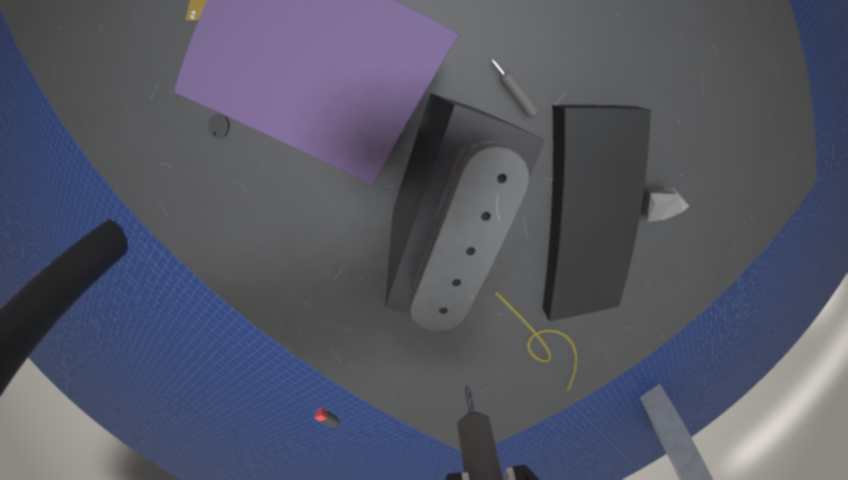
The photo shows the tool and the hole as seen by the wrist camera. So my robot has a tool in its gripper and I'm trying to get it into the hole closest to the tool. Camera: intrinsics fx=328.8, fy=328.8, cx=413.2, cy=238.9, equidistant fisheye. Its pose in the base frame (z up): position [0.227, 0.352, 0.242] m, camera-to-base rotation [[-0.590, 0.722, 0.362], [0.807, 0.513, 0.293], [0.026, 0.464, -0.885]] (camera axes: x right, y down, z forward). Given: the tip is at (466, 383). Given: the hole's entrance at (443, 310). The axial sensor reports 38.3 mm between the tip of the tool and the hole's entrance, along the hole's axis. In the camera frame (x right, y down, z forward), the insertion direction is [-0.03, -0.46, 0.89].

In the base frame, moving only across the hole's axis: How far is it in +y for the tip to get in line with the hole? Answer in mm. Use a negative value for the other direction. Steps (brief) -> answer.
Move right ≈ -3.9 mm, along [-0.73, 0.68, 0.00]
Move away from the camera ≈ -1.6 mm, along [0.68, 0.73, 0.00]
y: -3.9 × 0.68 + -1.6 × 0.73 = -3.8 mm
Answer: -3.8
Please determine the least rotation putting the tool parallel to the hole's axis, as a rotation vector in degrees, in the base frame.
[-1, 2, 0]
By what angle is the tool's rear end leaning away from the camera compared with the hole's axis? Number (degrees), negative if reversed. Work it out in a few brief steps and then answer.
Tip at (466, 383)
30 mm back along its center line: (480, 461)
If it were straight, that would be at (479, 463)
The difference has a component of 1.6 px towards the camera
At about 1.26 px/mm, that's 1.6 / 1.26 = 1.3 mm
Its rear end leans asin(1.3 / 30) = 2° that way, so its tip points away from the camera
Answer: -2
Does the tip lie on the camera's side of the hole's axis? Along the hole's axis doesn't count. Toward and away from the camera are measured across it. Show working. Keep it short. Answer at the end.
Tip at (466, 383), hole at (443, 310)
Gap along the axis ≈ 38.3 mm
Pushed straight in, it lands at (453, 311)
Its miss has a component of 2.8 px away from the camera
Scale that way ≈ 1.78 px/mm
Offset = 2.8 / 1.78 = 1.6 mm
Answer: No
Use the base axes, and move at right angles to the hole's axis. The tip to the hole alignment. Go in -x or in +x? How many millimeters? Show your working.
Move right ≈ -3.9 mm, along [-0.73, 0.68, 0.00]
Move away from the camera ≈ -1.6 mm, along [0.68, 0.73, 0.00]
x: -3.9 × -0.73 + -1.6 × 0.68 = 1.8 mm
Answer: 1.8 mm +x
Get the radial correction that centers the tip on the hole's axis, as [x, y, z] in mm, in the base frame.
[1.8, -3.8, 0.0]
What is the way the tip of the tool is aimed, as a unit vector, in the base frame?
[0.03, 0.03, -1.00]
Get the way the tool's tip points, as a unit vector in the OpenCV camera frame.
[-0.03, -0.43, 0.90]
